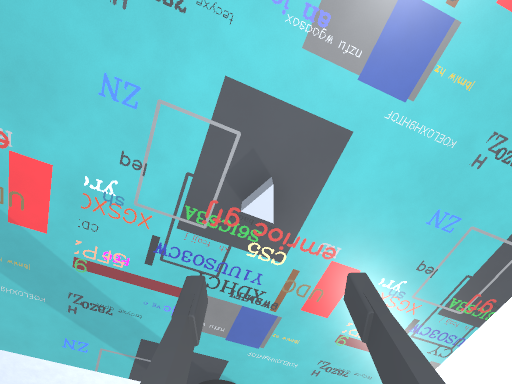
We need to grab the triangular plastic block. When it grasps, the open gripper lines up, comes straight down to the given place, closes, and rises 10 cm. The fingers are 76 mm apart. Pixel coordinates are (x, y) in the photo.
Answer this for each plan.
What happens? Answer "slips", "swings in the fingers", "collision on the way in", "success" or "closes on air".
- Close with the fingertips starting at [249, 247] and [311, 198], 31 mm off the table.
closes on air
